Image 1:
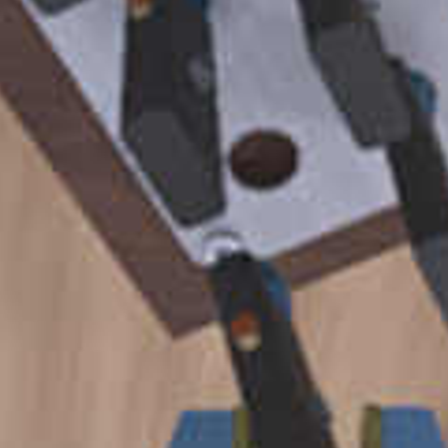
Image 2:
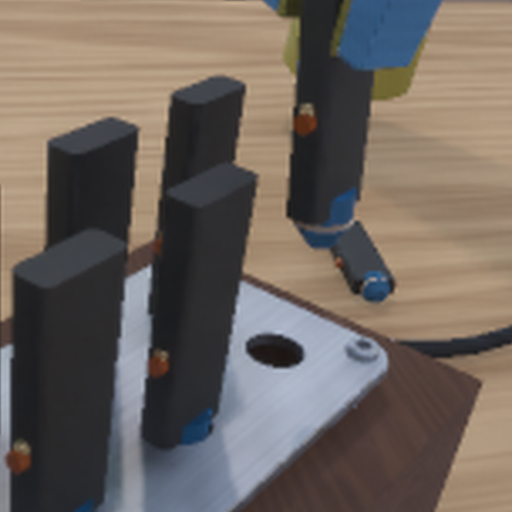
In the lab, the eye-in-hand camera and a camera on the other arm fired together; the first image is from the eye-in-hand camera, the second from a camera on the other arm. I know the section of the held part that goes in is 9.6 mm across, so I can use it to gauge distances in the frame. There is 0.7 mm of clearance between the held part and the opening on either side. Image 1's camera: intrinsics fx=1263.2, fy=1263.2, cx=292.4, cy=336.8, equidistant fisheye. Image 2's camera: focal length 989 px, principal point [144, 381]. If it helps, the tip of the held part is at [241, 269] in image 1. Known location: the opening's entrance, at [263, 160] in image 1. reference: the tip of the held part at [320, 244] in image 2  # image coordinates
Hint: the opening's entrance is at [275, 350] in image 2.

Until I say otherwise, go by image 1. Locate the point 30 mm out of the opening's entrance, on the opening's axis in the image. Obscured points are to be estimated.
[280, 289]

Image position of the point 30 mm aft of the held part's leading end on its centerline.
[289, 421]

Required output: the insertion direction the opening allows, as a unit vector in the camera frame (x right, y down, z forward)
[-0.09, -0.65, 0.76]

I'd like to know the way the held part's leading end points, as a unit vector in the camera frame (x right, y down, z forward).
[-0.21, -0.60, 0.77]

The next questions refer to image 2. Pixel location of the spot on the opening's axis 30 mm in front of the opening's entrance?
[306, 200]

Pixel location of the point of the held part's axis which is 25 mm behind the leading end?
[334, 91]

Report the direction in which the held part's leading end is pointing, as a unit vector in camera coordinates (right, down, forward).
[0.01, 0.85, 0.53]

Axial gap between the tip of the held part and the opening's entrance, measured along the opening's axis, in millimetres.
24 mm

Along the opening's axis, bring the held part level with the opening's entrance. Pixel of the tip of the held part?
[293, 363]

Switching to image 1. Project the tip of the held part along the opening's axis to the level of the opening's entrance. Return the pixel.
[232, 168]

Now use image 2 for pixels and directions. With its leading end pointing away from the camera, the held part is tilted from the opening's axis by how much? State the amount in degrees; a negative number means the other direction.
-4

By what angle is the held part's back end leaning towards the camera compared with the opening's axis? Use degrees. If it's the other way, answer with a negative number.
-4

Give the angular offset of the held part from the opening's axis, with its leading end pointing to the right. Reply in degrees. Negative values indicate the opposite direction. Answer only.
6

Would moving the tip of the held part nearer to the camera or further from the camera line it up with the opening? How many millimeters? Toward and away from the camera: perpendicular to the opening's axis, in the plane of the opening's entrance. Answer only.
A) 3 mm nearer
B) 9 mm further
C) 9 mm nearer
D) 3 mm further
D

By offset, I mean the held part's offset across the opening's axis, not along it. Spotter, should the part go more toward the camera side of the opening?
No
